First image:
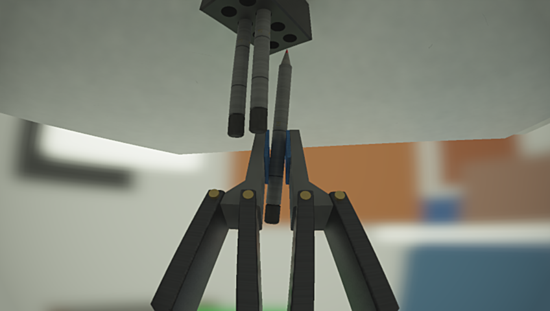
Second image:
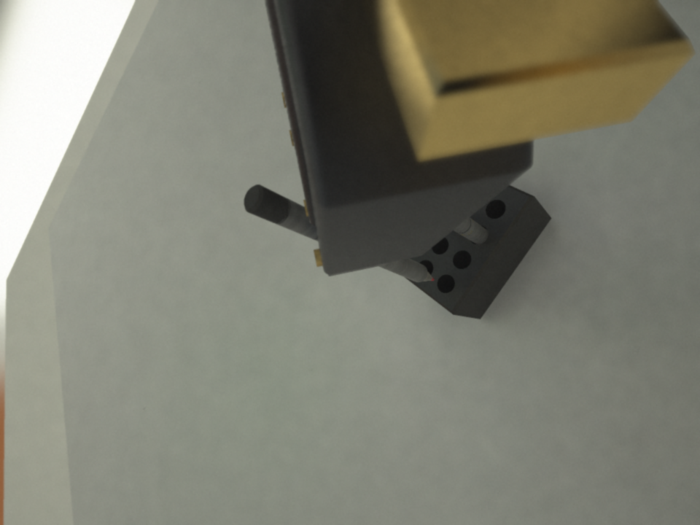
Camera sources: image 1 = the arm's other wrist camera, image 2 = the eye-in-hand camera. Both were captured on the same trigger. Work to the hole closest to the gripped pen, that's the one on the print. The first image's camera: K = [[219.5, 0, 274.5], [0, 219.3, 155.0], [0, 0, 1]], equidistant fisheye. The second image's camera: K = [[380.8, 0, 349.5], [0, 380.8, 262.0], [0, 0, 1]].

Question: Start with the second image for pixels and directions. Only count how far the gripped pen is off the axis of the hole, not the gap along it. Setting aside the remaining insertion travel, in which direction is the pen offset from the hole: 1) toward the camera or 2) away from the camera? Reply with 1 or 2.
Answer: 2
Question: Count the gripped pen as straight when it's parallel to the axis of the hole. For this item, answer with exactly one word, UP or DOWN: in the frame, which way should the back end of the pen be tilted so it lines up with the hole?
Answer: DOWN
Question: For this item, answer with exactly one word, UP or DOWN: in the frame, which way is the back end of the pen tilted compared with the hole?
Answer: UP
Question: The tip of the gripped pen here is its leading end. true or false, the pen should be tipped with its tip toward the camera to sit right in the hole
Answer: false
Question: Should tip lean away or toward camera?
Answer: away
